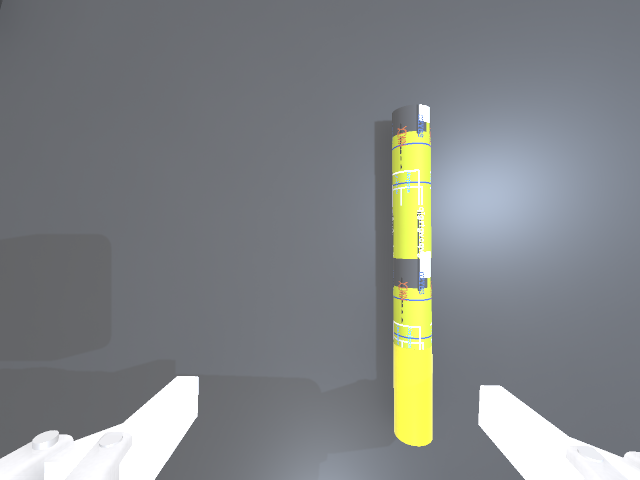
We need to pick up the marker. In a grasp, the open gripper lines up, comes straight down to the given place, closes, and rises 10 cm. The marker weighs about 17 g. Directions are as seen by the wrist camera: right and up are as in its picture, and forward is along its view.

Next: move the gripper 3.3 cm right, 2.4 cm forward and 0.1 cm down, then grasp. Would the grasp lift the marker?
Yes

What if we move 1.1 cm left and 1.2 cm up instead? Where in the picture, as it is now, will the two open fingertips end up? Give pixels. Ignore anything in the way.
(167, 364) and (449, 372)
